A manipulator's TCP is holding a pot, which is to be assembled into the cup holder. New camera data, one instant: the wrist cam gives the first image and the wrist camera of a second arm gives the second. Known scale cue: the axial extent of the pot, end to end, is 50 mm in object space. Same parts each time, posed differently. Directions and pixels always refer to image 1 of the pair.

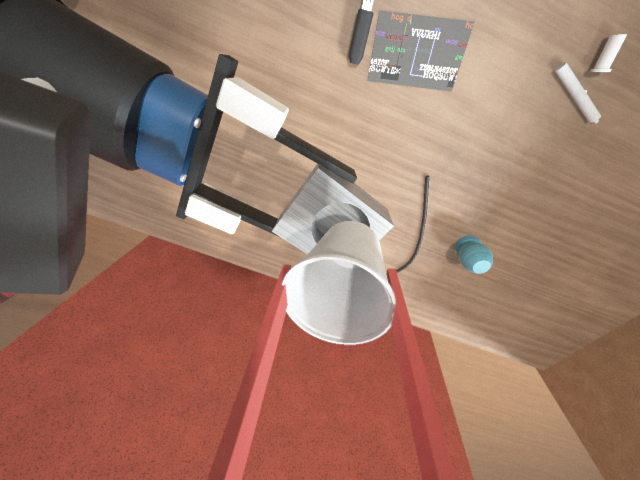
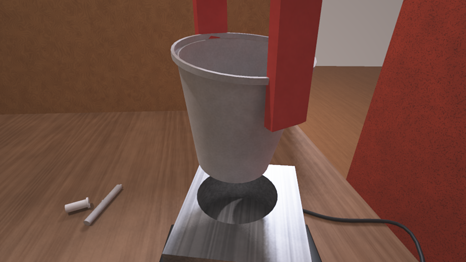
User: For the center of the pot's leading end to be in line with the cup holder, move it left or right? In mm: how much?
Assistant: left, 6.6 mm
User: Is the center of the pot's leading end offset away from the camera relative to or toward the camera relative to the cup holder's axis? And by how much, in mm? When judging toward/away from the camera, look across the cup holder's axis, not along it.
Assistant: away, 2.5 mm
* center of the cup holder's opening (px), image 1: [340, 230]
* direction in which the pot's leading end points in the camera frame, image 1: [0.23, -0.51, 0.83]

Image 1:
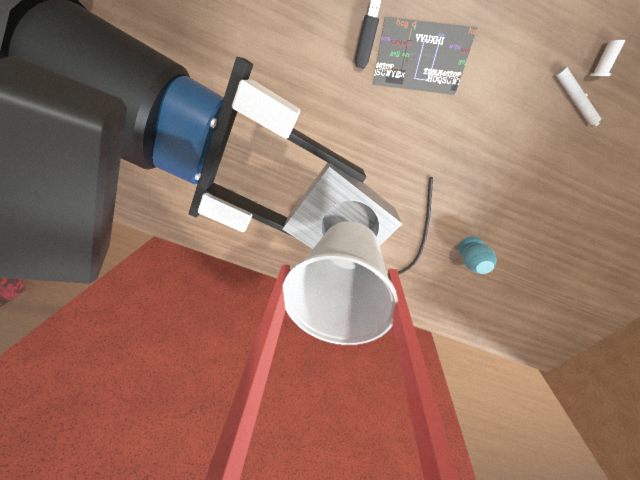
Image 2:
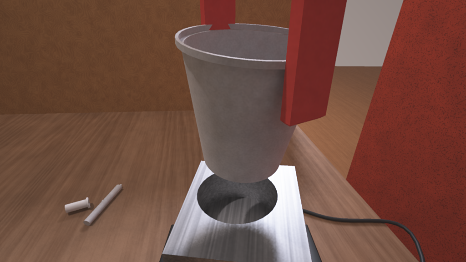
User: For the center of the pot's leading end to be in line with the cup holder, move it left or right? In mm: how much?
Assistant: right, 0.4 mm
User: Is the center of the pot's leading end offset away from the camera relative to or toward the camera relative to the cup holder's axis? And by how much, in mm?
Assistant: away, 2.5 mm
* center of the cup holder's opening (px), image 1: [350, 228]
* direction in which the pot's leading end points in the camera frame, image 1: [0.20, -0.50, 0.85]
